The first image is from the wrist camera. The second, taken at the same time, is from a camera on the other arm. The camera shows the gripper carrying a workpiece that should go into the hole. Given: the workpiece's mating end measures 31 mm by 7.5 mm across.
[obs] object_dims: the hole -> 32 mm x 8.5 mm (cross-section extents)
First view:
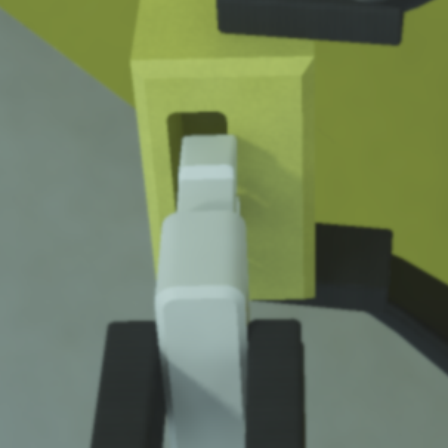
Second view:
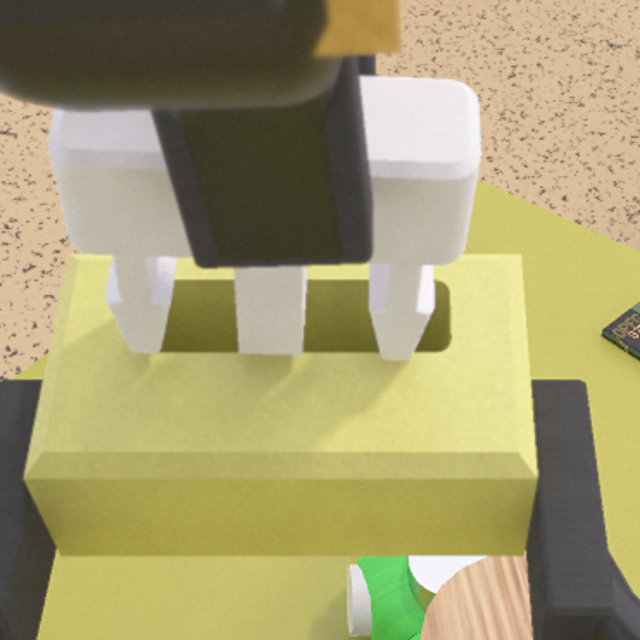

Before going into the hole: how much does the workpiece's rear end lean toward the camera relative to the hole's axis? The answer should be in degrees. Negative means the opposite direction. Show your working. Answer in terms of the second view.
If it were straight, the workpiece would be seen about 31° from end-on
It's seen about 30° from end-on
Its rear end leans 31 - 30 = 1° toward the camera, so its leading end points away from the camera
Answer: 1
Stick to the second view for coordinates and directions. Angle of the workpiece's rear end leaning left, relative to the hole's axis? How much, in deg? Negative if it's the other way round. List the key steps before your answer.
Leading end at (273, 323)
10 mm back along its center line: (271, 269)
If it were straight, that would be at (265, 268)
The difference has a component of 5.8 px right
At about 10.59 px/mm, that's 5.8 / 10.59 = 0.5 mm
Its rear end leans asin(0.5 / 10) = 3° that way, so its leading end points left
Answer: -3
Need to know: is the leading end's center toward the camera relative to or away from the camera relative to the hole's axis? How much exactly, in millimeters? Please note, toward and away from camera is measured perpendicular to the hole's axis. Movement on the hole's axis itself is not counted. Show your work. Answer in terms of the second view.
The second view: leading end at (273, 323), hole at (294, 315)
The first view: leading end at (214, 210), hole at (202, 195)
Let g be the gap along the axis, d the offset away from the second view's camera, and s the offset to the right in the second view
s ≈ -2.2 mm
In the second view it looks -0.5 mm out along the axis: 0.52 g + 0.85 d + 0.01 s = -0.5
In the first view it looks 1.8 mm across the axis (right is positive): -0.96 d - 0.27 s = 1.8
Solving: g = 1.1 mm, d = -1.3 mm
Answer: 1.3 mm toward
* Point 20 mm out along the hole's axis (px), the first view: (195, 301)
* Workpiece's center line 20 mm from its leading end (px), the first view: (210, 312)
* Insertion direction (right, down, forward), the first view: [-0.02, -0.58, 0.81]
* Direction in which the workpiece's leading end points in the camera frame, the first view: [-0.03, -0.53, 0.85]
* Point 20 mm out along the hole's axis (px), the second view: (281, 200)
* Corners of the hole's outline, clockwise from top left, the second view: (143, 279), (449, 279), (452, 352), (132, 352)
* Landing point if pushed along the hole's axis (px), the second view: (274, 329)
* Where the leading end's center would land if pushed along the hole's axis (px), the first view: (214, 204)
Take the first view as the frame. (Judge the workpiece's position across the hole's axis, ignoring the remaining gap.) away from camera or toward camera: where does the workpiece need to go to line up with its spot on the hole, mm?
toward camera, 1.8 mm
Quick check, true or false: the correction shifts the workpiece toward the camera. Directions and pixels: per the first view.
True
